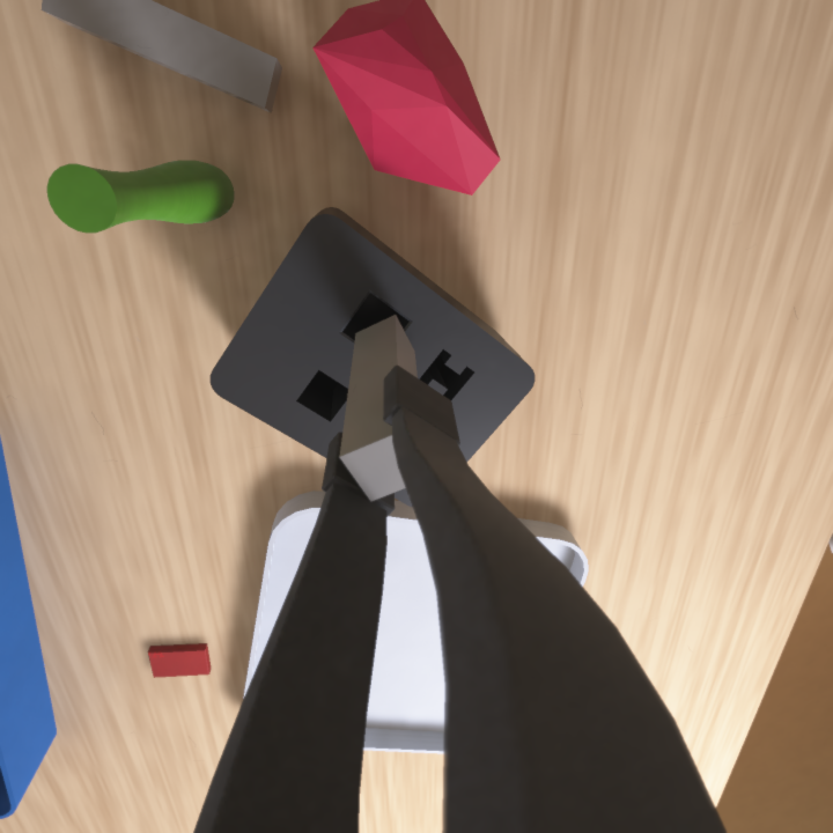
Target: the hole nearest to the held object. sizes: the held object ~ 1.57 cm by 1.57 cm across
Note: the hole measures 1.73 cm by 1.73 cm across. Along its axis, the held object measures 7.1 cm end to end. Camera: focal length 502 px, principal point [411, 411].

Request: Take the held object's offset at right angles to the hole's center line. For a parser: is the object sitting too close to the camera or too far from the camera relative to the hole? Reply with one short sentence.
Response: It is too far from the camera.

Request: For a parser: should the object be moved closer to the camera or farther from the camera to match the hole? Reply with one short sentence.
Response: It should be moved closer to the camera.

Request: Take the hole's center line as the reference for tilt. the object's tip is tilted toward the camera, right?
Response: yes

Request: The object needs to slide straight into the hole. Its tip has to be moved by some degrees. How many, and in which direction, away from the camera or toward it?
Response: 7 degrees, away from the camera.

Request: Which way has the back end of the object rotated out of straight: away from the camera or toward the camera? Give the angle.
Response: Away from the camera, 7°

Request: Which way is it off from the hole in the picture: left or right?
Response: Right

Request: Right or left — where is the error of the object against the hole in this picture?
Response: Right

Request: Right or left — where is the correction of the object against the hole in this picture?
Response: Left

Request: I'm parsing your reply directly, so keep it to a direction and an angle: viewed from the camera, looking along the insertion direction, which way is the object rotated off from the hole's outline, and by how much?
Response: clockwise 26°

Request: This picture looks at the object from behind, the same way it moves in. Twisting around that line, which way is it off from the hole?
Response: Clockwise.

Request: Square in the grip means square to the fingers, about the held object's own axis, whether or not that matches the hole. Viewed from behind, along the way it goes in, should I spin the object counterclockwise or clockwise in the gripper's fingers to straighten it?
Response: counterclockwise

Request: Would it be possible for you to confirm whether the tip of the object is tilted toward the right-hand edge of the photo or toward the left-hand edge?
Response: It is tilted toward the right-hand edge.

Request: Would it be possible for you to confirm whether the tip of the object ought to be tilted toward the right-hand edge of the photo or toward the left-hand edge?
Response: It ought to be tilted toward the left-hand edge.

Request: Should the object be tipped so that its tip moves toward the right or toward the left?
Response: Its tip should move toward the left.
